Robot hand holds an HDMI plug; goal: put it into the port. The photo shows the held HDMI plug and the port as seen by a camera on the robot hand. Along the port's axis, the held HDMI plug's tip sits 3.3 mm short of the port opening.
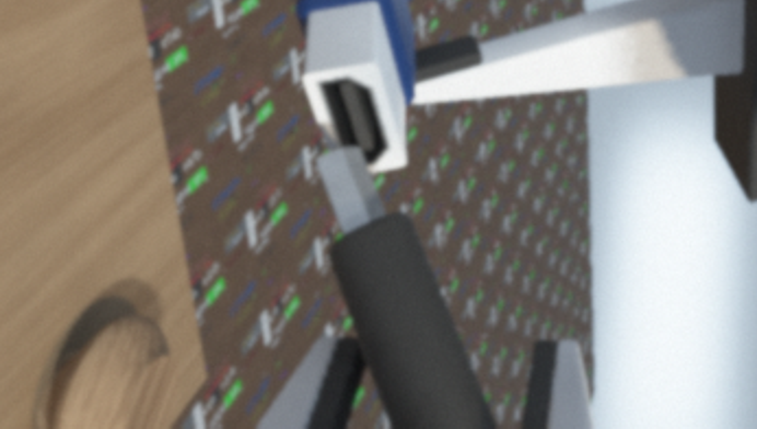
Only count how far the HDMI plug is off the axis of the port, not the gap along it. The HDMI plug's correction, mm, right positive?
1.4 mm
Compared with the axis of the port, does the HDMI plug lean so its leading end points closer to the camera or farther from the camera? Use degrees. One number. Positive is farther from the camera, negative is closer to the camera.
-19
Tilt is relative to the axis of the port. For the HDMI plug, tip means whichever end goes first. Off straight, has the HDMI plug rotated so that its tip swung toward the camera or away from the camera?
Toward the camera
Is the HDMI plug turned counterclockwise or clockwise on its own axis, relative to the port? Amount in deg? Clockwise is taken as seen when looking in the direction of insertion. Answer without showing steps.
clockwise, 4 degrees
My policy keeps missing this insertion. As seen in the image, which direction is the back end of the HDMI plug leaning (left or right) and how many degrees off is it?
Right, 21 degrees
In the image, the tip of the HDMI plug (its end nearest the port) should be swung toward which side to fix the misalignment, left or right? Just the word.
right
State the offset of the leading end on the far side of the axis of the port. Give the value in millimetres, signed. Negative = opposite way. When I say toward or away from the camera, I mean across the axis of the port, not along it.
3.9
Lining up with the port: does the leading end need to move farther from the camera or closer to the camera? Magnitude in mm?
closer, 3.9 mm
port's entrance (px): (357, 122)
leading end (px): (342, 169)
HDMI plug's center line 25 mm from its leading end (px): (428, 391)
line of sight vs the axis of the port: 47 degrees
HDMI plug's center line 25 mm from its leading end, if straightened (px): (332, 388)
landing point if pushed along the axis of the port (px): (343, 147)
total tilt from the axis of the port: 28 degrees
